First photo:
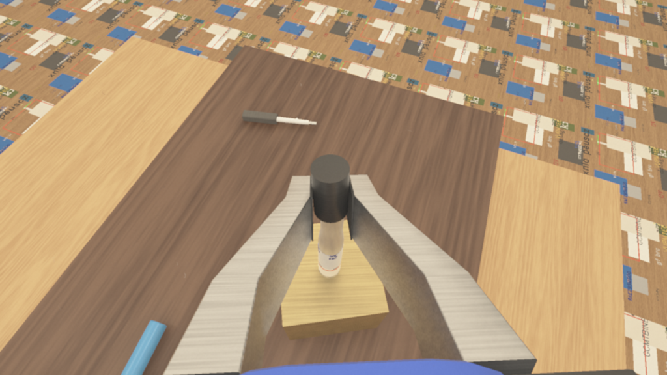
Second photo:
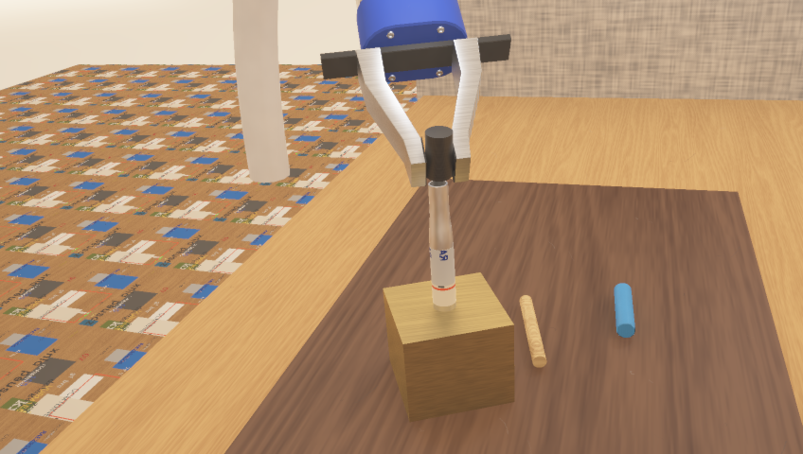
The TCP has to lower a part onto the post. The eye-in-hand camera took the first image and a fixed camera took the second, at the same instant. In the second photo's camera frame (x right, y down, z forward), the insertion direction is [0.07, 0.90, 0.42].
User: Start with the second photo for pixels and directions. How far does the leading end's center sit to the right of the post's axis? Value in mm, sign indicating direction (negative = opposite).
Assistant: 0.9
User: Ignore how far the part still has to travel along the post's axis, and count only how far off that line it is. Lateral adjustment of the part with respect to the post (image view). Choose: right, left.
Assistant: Left
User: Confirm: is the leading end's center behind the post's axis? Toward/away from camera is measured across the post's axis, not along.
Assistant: yes
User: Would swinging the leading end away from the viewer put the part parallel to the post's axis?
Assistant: no
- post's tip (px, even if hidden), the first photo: (332, 211)
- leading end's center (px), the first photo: (330, 209)
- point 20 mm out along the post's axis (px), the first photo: (333, 190)
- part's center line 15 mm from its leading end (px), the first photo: (330, 189)
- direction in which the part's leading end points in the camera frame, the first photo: [0.02, 0.64, 0.77]
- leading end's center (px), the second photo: (438, 175)
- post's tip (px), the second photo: (437, 183)
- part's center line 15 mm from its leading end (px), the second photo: (439, 153)
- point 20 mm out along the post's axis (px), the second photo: (436, 152)
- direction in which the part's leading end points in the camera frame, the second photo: [0.03, 0.83, 0.55]
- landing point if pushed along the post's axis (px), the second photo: (439, 182)
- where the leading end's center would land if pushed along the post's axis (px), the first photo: (330, 213)
